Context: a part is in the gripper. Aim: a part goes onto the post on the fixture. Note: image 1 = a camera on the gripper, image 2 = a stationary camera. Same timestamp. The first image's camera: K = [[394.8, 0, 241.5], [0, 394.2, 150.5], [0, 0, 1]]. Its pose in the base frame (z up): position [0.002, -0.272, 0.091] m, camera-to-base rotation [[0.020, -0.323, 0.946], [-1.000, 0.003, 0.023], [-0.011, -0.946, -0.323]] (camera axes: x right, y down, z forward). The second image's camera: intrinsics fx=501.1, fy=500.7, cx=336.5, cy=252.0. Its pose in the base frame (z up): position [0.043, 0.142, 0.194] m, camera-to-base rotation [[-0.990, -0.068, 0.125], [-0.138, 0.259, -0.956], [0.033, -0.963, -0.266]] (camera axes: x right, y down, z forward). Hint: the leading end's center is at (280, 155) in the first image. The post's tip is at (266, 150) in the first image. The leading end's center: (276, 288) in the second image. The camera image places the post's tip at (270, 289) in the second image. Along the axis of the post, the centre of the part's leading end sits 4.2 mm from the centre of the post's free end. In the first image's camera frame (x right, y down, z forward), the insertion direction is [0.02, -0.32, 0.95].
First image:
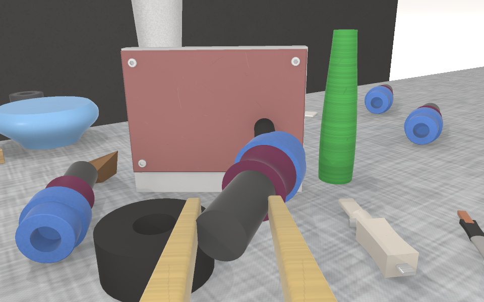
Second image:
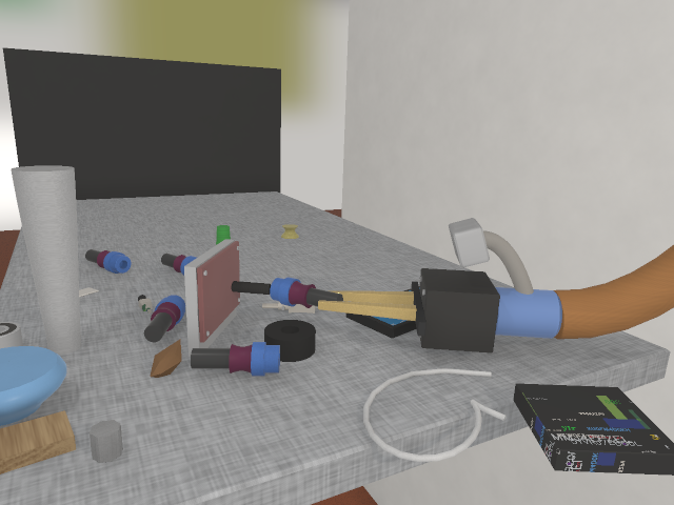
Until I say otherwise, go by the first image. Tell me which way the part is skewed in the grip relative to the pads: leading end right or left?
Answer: Right
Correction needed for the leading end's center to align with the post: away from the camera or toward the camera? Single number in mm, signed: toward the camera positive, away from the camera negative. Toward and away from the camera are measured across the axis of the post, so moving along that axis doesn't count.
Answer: 2
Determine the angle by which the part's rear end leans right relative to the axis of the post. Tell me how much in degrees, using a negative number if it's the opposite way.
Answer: -18
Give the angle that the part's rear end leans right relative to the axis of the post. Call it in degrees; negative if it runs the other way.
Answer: -18
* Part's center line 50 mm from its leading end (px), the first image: (238, 210)
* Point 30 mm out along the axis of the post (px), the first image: (270, 177)
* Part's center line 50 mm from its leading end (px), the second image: (324, 299)
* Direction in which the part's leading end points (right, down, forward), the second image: [-0.90, -0.15, 0.41]
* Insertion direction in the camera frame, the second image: [-0.99, -0.07, 0.12]
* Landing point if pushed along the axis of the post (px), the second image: (271, 288)
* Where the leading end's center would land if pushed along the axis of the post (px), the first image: (279, 152)
